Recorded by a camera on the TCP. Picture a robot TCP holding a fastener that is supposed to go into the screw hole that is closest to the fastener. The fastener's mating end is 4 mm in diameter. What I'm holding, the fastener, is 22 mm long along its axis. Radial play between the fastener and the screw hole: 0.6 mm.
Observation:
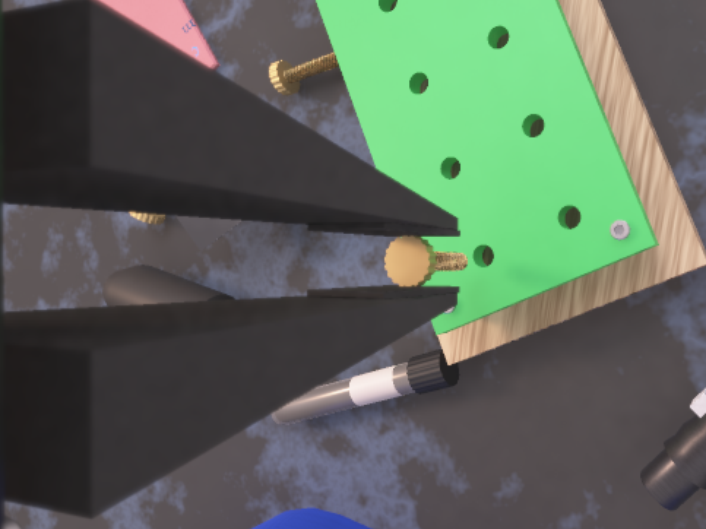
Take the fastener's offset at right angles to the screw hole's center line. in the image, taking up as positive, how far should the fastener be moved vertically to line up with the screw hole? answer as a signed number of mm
+1.3 mm

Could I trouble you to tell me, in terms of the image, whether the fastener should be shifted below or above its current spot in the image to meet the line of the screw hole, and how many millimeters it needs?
Above, 1.3 mm

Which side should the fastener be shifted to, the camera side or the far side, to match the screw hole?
The camera side, 2.4 mm.

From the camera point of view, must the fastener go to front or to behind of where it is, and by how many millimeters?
To front, 2.4 mm

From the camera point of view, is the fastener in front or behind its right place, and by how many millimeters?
Behind, 2.4 mm
